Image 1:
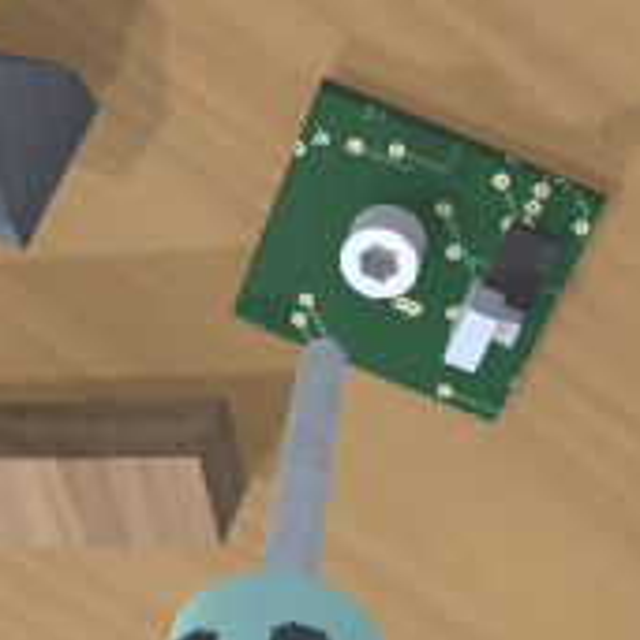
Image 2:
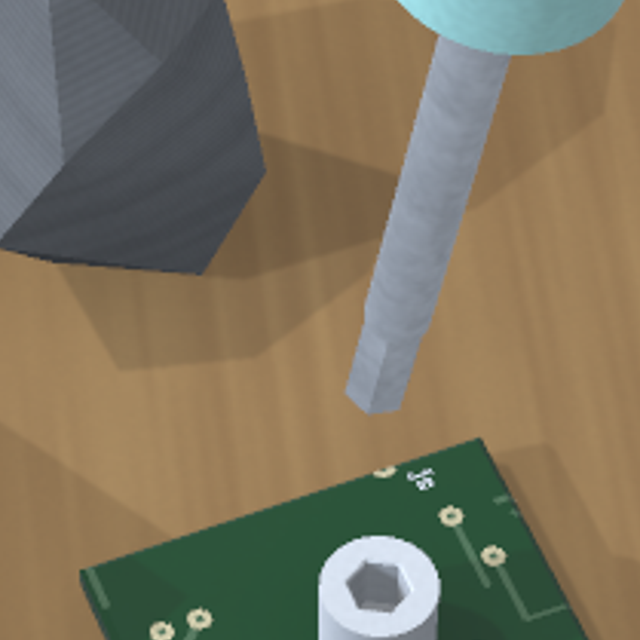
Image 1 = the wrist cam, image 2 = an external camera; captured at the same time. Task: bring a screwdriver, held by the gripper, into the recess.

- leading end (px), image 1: (323, 354)
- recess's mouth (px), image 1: (378, 263)
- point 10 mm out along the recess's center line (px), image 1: (364, 302)
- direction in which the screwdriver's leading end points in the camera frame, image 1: [0.00, -0.38, 0.93]
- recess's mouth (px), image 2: (379, 586)
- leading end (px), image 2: (375, 390)
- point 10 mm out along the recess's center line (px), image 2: (382, 514)
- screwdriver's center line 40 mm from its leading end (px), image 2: (470, 59)
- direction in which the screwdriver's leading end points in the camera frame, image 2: [-0.14, 0.49, 0.86]
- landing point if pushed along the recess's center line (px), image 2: (368, 565)
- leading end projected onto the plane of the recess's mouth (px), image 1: (362, 257)

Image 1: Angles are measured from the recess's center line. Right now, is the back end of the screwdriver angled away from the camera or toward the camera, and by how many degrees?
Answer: Toward the camera, 5.6 degrees

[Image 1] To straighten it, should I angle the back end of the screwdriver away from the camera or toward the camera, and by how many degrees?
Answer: Away from the camera, 5.6 degrees

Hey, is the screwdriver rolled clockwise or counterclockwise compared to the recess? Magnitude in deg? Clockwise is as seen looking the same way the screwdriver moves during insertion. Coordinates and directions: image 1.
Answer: counterclockwise, 21.9°

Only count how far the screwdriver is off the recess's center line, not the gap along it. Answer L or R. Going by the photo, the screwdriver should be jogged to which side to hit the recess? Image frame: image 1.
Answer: R

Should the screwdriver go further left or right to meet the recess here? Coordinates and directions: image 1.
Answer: right

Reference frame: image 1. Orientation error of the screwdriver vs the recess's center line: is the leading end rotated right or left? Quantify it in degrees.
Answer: left, 5.9°

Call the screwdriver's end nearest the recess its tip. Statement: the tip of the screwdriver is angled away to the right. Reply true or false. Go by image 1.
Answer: false
